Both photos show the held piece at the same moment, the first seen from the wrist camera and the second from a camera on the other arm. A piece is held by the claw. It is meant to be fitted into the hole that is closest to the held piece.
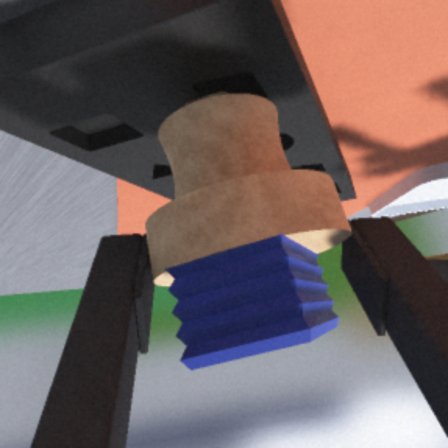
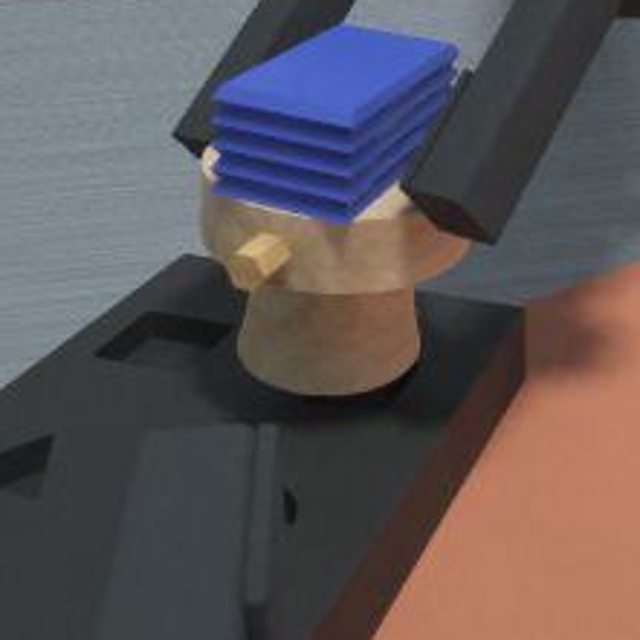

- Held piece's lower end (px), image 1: (213, 107)
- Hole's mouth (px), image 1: (232, 93)
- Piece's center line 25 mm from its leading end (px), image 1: (235, 188)
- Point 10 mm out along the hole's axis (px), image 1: (238, 125)
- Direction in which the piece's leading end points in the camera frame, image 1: [-0.22, -0.86, 0.46]
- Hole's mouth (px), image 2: (365, 379)
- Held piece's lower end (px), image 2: (327, 371)
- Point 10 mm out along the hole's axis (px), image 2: (363, 332)
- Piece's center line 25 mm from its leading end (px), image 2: (334, 254)
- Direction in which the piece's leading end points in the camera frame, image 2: [-0.06, 0.95, 0.31]
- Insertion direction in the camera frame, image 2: [0.03, 0.96, 0.28]
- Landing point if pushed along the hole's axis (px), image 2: (328, 378)
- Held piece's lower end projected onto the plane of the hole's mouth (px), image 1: (213, 103)
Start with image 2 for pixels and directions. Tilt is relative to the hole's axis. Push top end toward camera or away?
away
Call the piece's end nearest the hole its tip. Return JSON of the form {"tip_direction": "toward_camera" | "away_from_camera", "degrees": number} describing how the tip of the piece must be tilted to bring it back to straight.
{"tip_direction": "toward_camera", "degrees": 2}
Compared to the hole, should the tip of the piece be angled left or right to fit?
Right.
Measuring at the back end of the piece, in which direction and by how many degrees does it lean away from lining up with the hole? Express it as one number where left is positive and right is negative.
-5°
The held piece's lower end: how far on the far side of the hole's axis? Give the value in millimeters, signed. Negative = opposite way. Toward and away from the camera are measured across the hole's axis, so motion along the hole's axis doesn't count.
1
